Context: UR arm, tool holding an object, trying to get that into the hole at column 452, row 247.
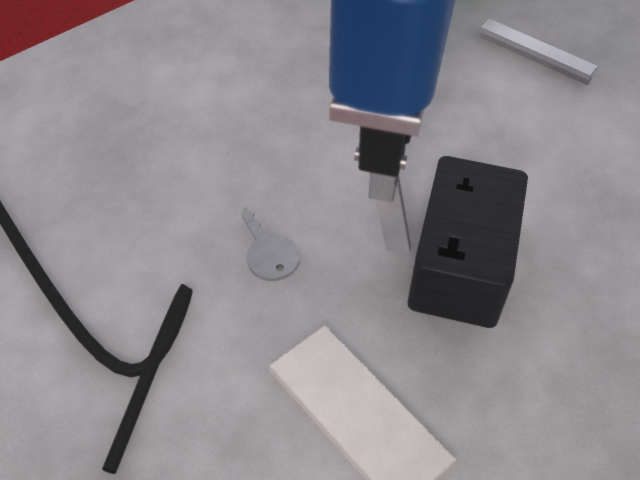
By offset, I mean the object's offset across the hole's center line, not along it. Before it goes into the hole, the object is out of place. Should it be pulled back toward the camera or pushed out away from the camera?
Pushed out

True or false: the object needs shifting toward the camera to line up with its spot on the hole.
False

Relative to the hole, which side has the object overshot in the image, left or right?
Left

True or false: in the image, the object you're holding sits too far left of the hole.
True

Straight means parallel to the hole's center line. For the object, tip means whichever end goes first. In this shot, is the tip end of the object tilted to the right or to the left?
It's tilted to the right.

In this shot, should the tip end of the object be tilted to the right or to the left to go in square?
It should be tilted to the left.

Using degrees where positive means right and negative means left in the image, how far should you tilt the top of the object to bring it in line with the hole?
10°

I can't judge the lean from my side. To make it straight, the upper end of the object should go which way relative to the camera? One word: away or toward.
away

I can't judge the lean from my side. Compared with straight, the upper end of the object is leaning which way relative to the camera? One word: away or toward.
toward

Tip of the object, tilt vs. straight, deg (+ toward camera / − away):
-5°
